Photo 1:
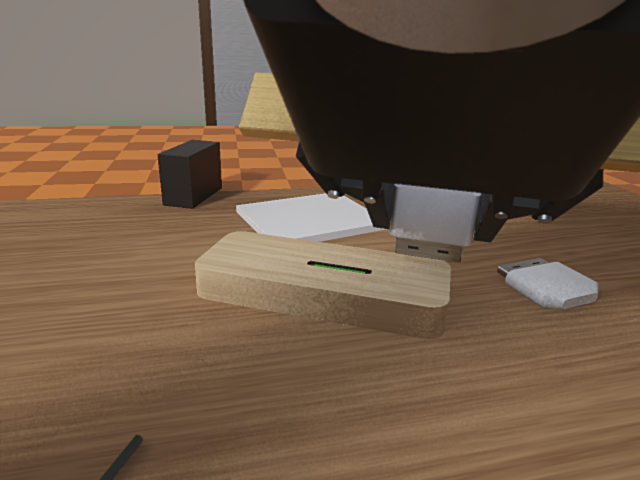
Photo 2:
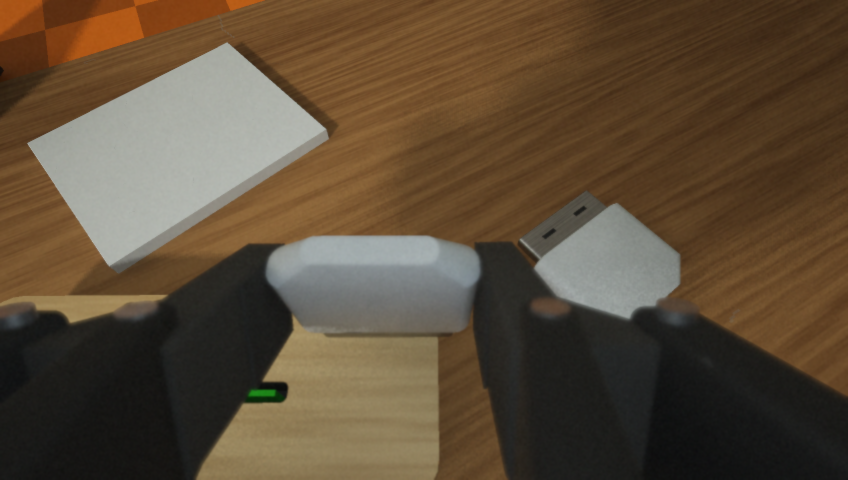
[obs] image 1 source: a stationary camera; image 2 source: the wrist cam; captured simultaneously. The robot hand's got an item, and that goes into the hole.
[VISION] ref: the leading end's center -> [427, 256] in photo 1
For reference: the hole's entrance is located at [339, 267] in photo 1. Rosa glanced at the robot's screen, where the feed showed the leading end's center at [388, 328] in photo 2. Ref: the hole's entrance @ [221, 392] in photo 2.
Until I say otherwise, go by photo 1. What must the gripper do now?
Move the item 41 mm to the left and 9 mm toward the viewer. Then push it straight in.
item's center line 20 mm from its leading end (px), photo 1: [432, 217]
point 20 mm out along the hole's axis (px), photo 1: [341, 228]
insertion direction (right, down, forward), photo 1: [-0.03, 0.92, 0.40]
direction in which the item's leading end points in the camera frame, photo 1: [-0.03, 0.90, 0.43]
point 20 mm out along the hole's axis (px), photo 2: [182, 369]
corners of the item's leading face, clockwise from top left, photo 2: [325, 319], [453, 318], [453, 337], [322, 337]
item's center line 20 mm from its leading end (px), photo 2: [380, 296]
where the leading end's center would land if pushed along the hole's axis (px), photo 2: [390, 336]
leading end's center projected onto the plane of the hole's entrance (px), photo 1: [425, 267]
